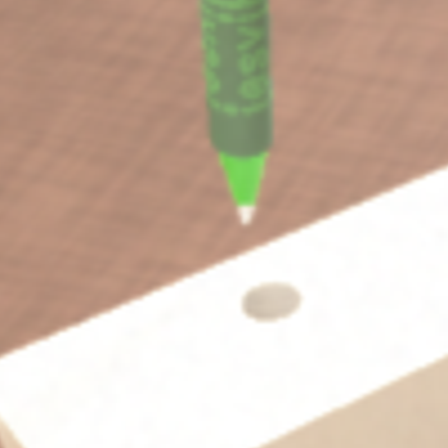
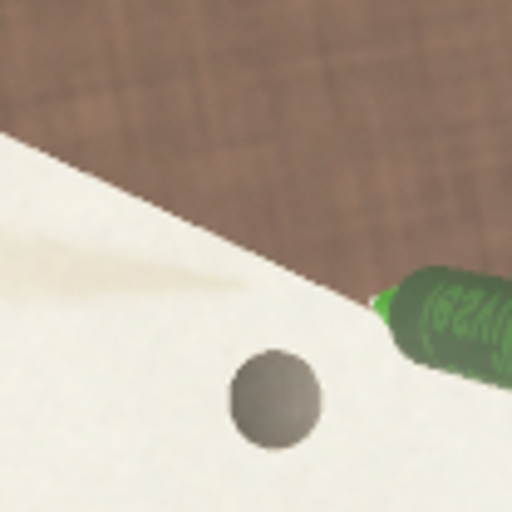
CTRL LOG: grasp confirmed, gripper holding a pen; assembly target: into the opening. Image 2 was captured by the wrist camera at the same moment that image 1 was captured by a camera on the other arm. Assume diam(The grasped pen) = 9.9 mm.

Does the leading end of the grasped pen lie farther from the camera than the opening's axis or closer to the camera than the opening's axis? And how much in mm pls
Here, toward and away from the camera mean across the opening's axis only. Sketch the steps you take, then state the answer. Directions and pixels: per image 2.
Image 2: leading end at (373, 302), opening at (275, 400)
Image 1: leading end at (246, 221), opening at (271, 301)
Let g be the gap along the axis, d the offset away from image 2's camera, and s the offset downward in image 2
s ≈ -9.0 mm
In image 2 it looks 10.8 mm out along the axis: 0.32 g + 0.95 d + 0.06 s = 10.8
In image 1 it looks 13.6 mm out along the axis: 0.78 g + 0.51 d - 0.37 s = 13.6
Solving: g = 6.9 mm, d = 9.6 mm
So: farther, 9.6 mm

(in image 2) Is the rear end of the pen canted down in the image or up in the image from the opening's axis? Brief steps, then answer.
Leading end at (373, 302)
30 mm back along its center line: (487, 328)
If it were straight, that would be at (490, 282)
The difference has a component of 46.0 px down in the image
At about 10.87 px/mm, that's 46.0 / 10.87 = 4.2 mm
Its rear end leans asin(4.2 / 30) = 8° that way, so its leading end points up in the image
So: down
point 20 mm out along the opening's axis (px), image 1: (252, 201)
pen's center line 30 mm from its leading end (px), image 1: (238, 72)
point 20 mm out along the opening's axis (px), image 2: (340, 395)
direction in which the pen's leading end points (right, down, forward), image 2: [-0.41, -0.17, 0.90]
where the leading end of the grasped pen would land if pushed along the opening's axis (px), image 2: (350, 306)
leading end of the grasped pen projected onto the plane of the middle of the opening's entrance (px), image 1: (252, 254)

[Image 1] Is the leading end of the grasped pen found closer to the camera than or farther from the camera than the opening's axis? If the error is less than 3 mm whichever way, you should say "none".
farther
